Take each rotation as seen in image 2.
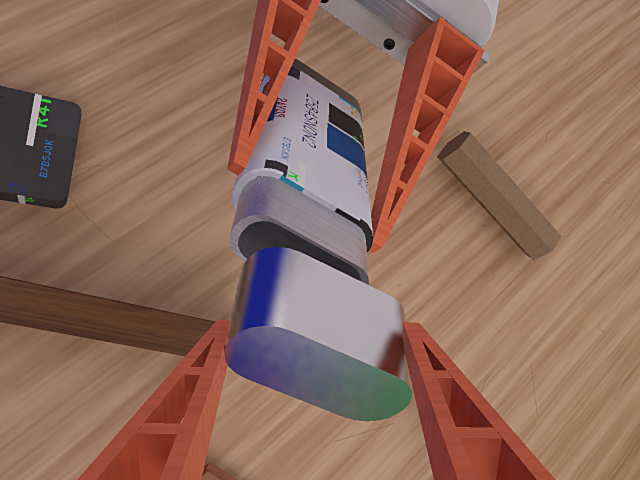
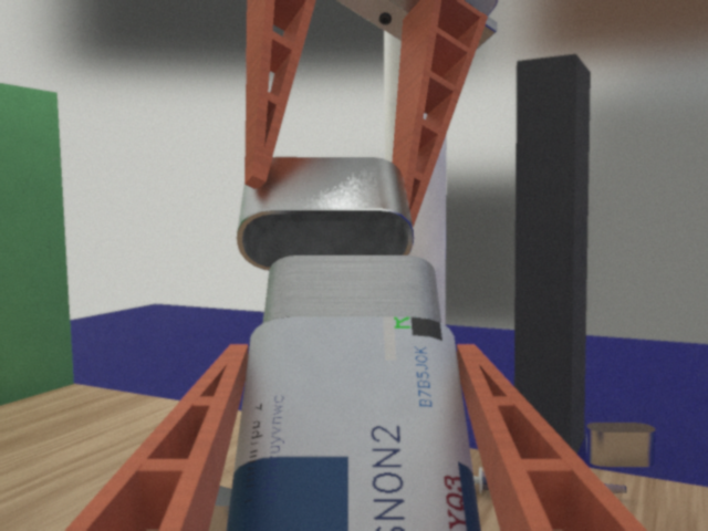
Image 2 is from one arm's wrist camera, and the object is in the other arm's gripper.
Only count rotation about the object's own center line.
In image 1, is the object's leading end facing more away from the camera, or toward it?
away
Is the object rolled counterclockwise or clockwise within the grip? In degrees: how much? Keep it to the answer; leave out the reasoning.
31.4° counterclockwise
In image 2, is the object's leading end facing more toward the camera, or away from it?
toward
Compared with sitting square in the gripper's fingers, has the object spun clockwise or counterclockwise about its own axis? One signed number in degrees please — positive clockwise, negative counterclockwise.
-31.4
